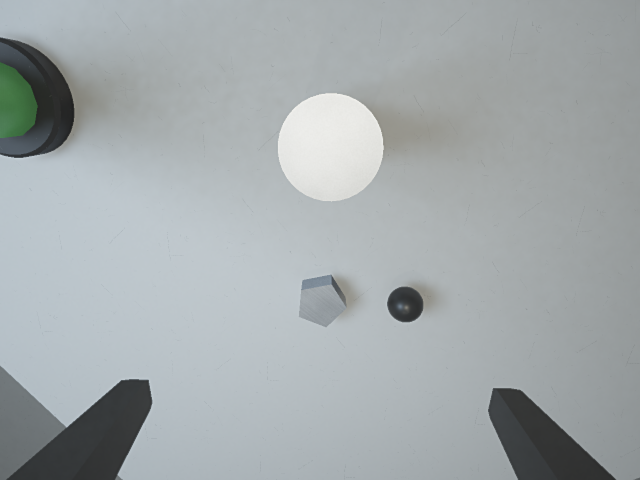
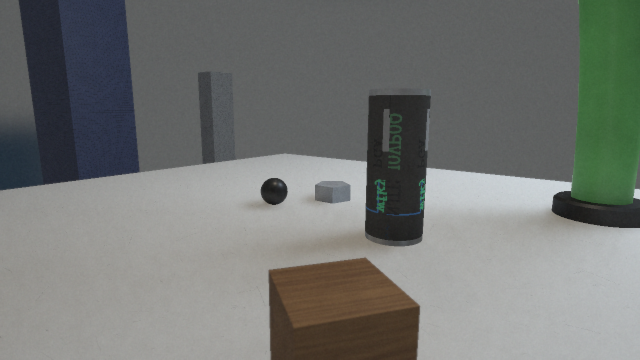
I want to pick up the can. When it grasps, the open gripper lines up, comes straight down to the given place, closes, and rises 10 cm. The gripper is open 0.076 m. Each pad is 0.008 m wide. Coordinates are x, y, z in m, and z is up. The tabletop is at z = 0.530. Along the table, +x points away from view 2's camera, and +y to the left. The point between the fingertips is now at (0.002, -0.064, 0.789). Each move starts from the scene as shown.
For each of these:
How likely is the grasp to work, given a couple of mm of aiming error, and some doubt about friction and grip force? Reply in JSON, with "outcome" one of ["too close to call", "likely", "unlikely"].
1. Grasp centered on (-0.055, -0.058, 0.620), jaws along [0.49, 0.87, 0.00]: {"outcome": "unlikely"}
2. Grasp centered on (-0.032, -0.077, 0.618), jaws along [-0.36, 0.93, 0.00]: {"outcome": "likely"}
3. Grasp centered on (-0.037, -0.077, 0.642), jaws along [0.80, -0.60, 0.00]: {"outcome": "likely"}
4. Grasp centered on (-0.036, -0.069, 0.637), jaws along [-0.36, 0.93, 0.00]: {"outcome": "likely"}
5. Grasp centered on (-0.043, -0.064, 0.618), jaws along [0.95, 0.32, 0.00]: {"outcome": "likely"}
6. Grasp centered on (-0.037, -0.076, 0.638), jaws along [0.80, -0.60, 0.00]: {"outcome": "likely"}
